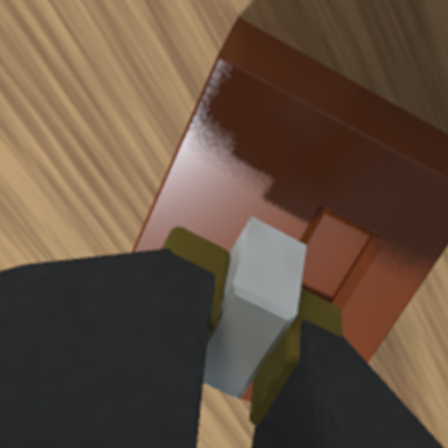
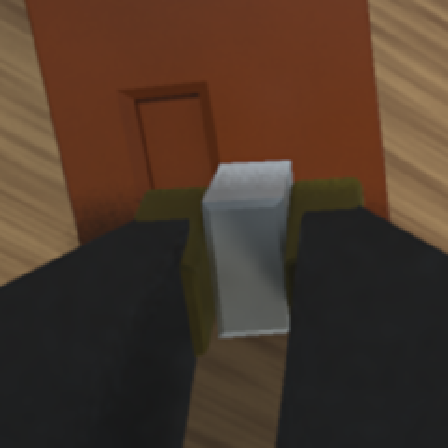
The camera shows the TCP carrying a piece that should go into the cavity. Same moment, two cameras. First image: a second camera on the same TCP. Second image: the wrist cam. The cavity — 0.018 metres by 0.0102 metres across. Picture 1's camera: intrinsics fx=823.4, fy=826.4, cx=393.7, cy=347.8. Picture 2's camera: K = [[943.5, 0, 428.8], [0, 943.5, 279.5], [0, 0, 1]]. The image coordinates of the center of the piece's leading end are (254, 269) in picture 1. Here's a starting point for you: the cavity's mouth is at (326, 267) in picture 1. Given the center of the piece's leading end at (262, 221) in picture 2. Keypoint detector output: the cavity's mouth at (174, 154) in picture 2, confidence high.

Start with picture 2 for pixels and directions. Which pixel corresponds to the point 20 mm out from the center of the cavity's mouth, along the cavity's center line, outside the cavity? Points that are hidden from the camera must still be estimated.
(151, 184)
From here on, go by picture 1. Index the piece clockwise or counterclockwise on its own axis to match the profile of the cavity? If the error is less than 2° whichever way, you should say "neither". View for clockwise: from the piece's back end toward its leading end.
Counterclockwise
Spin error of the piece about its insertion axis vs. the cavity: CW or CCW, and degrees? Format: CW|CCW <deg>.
CW 2.7
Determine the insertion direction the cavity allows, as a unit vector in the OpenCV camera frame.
[-0.02, -0.58, 0.81]
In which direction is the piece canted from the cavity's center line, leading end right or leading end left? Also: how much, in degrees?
0.0°
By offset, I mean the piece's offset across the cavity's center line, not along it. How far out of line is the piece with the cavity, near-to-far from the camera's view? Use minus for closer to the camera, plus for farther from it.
-10.5 mm
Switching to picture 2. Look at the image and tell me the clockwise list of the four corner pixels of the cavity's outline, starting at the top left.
(131, 101), (196, 95), (215, 205), (152, 211)
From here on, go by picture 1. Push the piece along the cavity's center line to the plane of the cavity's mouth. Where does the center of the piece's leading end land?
(269, 206)
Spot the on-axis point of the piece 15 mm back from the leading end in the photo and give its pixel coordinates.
(241, 322)
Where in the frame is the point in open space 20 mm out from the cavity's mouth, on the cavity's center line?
(320, 326)
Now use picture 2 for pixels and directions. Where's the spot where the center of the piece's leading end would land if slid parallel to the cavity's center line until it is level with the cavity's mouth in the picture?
(272, 182)
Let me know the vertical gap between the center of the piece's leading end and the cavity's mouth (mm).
22.6
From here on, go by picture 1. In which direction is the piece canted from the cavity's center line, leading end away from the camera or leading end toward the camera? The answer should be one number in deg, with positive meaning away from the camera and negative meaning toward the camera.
0.0
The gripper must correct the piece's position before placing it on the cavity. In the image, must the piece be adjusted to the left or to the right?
To the right
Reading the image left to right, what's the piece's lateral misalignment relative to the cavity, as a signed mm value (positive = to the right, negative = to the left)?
-12.2 mm
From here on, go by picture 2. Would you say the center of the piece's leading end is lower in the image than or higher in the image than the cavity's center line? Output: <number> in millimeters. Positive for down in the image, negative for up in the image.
5.0
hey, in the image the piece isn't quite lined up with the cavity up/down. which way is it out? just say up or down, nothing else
down
